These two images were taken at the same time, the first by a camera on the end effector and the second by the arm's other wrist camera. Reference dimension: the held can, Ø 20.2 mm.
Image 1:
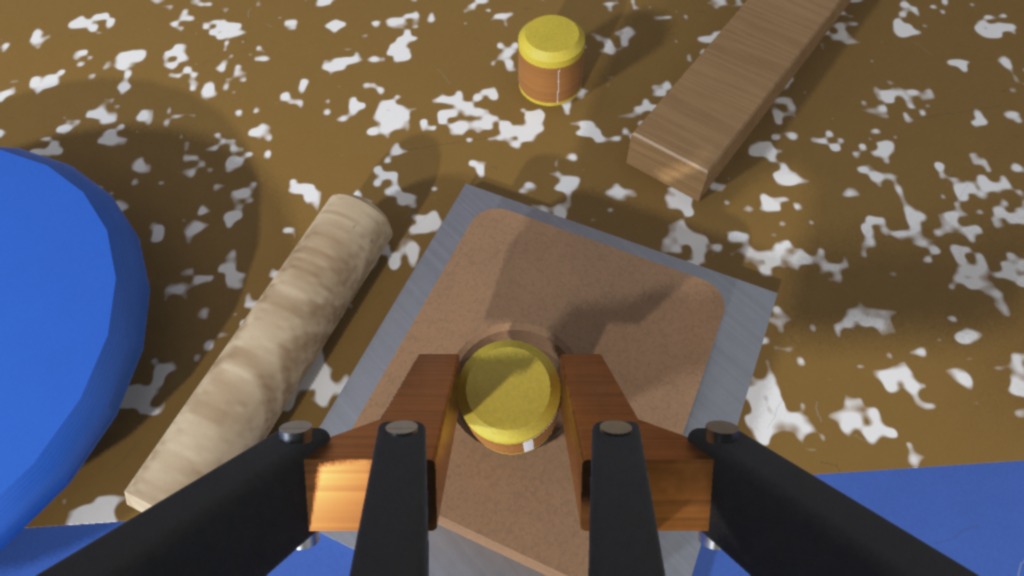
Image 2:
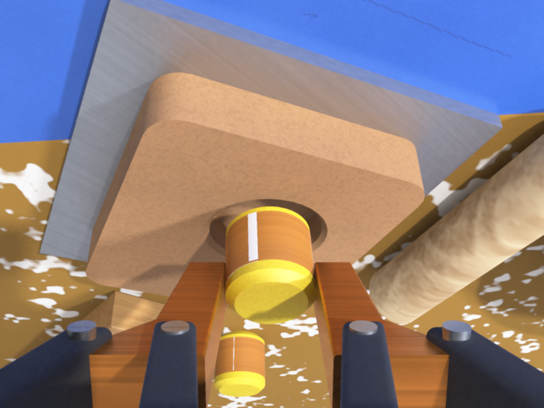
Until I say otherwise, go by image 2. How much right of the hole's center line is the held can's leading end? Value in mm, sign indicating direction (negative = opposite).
+0.5

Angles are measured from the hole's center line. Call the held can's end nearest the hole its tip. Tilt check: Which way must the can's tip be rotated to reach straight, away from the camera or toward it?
The tip must be rotated 9° toward the camera.

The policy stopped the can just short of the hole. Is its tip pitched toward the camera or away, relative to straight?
Its tip is pitched away from the camera.

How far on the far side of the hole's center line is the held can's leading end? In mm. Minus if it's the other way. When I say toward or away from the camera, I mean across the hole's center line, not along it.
-7.0

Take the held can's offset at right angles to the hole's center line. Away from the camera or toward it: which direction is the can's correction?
Away from the camera.

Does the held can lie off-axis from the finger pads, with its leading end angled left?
Yes
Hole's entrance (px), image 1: (515, 384)
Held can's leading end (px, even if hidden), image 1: (512, 408)
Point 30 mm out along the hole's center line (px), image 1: (512, 325)
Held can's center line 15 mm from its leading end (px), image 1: (509, 395)
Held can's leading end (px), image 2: (267, 229)
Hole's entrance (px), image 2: (265, 234)
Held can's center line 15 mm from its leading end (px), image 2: (270, 278)
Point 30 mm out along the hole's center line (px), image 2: (267, 346)
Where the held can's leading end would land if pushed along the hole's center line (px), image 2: (267, 219)
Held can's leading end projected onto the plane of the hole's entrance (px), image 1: (512, 413)

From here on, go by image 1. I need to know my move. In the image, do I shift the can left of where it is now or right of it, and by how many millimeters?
Right of it, 0.8 mm
